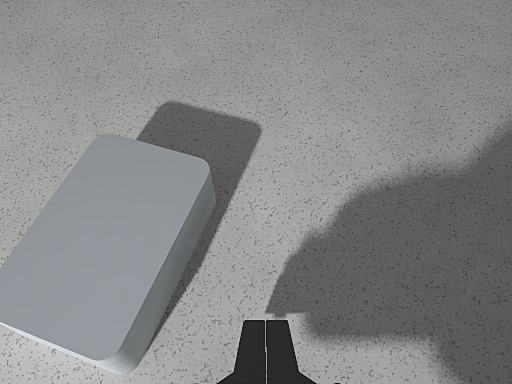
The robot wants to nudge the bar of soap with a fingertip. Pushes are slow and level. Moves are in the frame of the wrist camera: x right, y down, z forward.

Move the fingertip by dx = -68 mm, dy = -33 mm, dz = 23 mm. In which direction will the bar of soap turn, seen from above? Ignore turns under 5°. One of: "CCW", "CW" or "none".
none
